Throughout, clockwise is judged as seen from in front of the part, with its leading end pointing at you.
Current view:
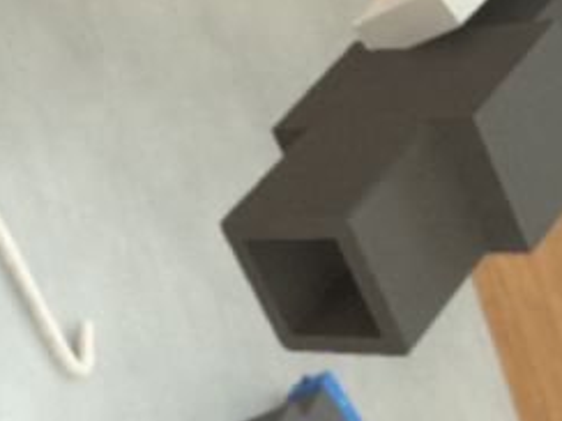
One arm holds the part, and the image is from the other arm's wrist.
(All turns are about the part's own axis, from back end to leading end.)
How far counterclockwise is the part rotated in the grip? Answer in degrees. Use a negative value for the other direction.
-16.2
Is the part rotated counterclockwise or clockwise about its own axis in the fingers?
Clockwise
